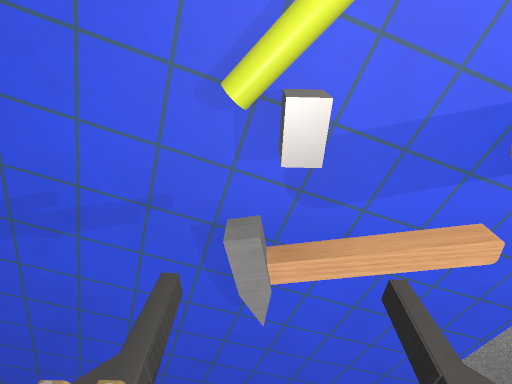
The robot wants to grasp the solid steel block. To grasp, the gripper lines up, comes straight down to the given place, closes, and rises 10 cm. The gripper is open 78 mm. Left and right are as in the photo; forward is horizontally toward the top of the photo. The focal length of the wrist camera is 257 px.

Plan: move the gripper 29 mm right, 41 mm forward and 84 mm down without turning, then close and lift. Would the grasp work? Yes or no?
Yes
